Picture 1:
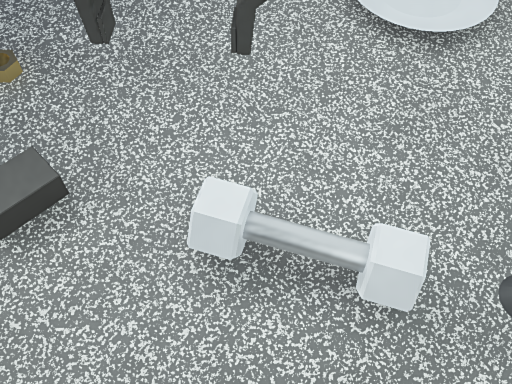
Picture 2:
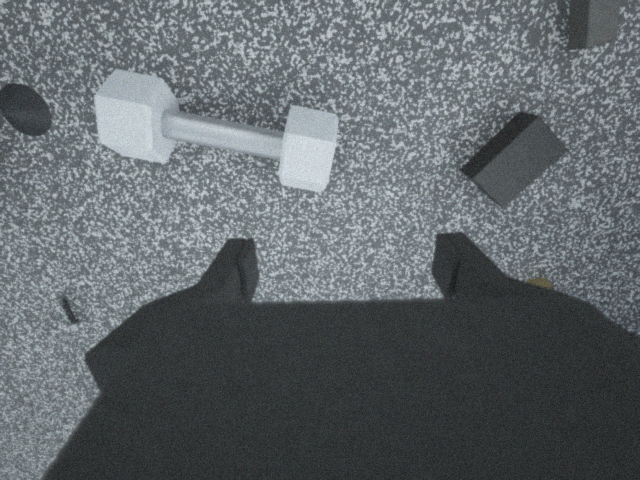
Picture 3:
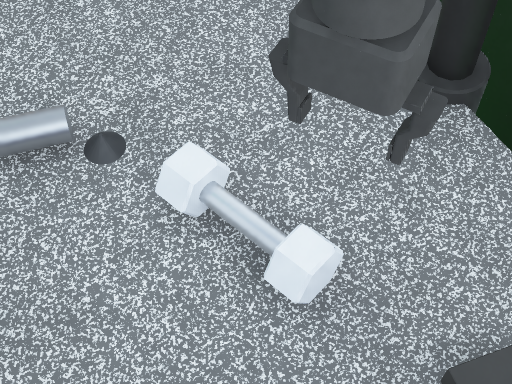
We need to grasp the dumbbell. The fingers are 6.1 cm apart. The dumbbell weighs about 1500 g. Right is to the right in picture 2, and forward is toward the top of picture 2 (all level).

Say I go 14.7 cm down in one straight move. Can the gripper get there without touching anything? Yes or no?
Yes
